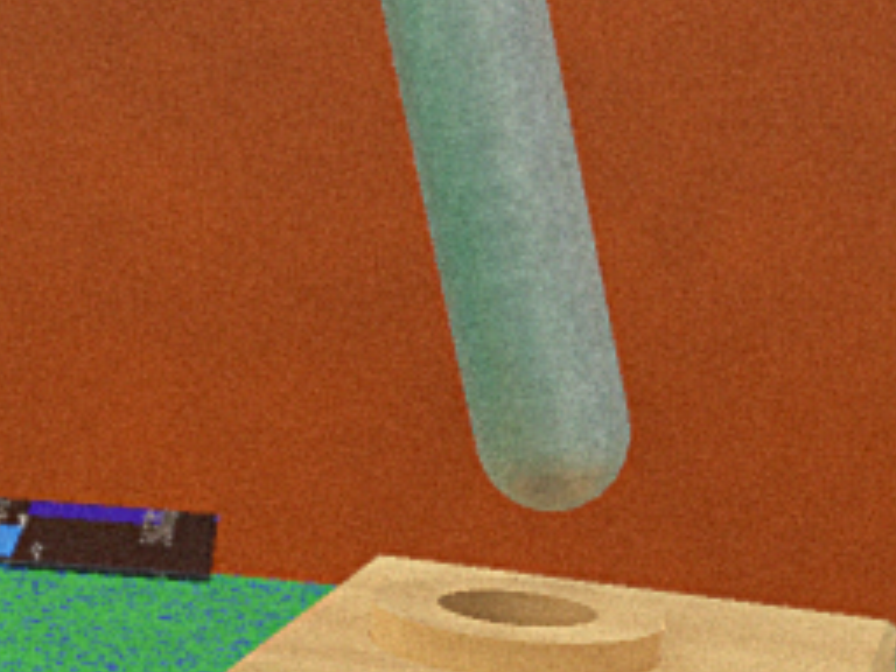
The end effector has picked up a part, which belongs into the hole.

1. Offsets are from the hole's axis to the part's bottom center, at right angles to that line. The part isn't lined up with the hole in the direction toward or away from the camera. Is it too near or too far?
Too far
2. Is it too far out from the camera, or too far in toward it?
Too far out from the camera, 8.9 mm.
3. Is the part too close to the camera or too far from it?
Too far
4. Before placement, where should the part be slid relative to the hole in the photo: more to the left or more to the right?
It should be slid more to the left.
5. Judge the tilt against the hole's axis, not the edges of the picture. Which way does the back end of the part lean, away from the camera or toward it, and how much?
Toward the camera, 2 degrees.
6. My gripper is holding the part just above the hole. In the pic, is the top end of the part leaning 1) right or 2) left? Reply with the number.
2
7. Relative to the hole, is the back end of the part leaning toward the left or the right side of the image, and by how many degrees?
Toward the left side, 17 degrees
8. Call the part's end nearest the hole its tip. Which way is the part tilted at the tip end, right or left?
Right
